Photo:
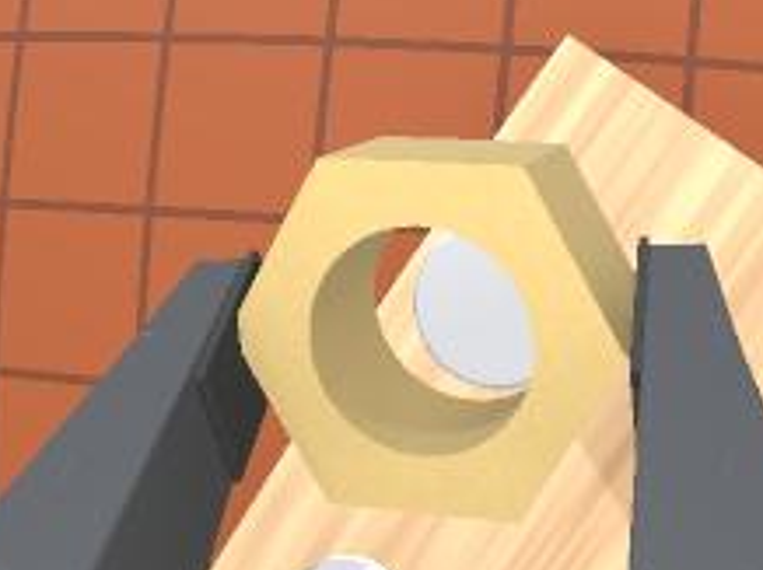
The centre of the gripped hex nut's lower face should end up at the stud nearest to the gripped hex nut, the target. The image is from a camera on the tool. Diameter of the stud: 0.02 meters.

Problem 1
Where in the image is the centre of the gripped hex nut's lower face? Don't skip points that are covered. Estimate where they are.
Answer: x=472, y=299
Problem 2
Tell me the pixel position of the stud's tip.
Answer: x=497, y=302
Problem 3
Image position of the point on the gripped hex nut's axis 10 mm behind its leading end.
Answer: x=442, y=324
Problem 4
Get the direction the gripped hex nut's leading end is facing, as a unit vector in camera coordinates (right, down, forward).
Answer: [0.13, -0.28, 0.95]
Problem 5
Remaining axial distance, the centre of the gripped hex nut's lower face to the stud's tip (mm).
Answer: Can't tell exactly from nearly end-on: roughly 3 to 19 mm. A side view would help.
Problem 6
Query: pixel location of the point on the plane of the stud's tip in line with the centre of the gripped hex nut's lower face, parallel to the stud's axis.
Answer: x=497, y=299
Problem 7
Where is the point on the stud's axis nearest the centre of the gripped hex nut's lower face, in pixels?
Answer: x=472, y=303
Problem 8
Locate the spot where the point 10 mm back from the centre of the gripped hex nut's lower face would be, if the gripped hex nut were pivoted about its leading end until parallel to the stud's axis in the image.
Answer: x=451, y=300
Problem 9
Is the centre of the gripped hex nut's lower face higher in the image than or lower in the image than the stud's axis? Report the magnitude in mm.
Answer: Higher, 0.4 mm
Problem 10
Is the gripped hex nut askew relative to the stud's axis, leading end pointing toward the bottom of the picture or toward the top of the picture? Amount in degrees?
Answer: Up, 13 degrees
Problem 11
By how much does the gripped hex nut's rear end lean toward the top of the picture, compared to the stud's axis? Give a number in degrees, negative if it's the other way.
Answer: -13
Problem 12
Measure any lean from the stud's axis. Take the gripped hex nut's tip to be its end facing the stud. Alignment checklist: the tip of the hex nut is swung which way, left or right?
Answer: right
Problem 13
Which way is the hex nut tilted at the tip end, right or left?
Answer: Right
